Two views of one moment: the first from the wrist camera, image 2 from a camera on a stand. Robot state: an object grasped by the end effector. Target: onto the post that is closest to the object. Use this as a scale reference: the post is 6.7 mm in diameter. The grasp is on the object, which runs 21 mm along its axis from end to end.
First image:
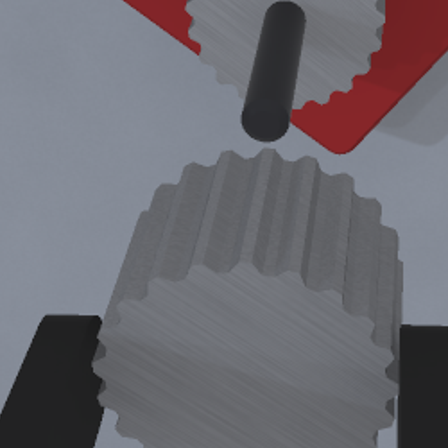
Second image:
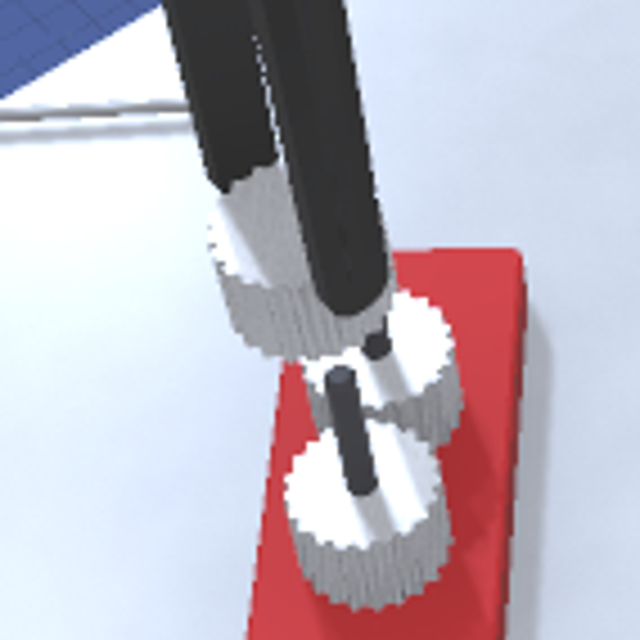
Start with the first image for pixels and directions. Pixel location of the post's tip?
[264, 125]

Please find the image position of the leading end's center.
[267, 265]

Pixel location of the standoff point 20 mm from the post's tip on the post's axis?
[249, 202]

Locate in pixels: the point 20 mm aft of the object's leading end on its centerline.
[247, 377]

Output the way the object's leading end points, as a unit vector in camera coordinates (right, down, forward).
[0.06, -0.59, 0.80]

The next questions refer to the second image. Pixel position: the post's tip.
[338, 374]

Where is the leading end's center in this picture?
[313, 296]

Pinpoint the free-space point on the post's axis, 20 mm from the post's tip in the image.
[325, 308]

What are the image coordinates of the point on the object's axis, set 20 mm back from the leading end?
[295, 226]

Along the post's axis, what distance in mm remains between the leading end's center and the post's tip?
28.8 mm

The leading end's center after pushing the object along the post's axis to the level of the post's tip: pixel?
[333, 391]

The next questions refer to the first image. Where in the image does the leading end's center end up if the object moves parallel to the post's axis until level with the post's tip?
[286, 146]

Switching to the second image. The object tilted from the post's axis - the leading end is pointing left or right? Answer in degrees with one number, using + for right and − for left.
+2

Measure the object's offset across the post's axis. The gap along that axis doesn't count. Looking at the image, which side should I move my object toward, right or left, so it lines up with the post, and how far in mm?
Right, 1.7 mm

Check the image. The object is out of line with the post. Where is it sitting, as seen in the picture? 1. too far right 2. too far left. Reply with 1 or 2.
2

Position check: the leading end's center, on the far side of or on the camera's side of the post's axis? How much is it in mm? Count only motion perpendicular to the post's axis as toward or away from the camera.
Camera's side, 4.0 mm

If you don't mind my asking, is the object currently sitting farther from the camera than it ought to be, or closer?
closer
